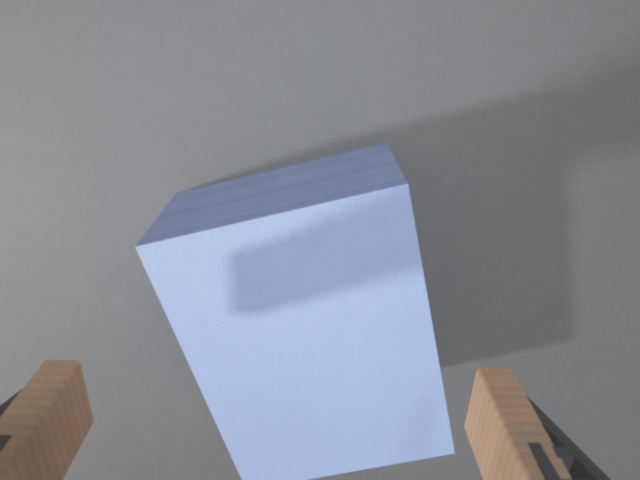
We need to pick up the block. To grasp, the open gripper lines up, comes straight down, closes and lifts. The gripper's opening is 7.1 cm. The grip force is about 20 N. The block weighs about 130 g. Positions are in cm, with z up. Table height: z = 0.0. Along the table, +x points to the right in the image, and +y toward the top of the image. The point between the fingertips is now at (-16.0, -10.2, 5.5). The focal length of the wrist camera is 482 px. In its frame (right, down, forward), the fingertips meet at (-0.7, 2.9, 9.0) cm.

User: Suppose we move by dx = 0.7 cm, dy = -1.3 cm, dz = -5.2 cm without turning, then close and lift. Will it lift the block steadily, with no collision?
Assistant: Yes.
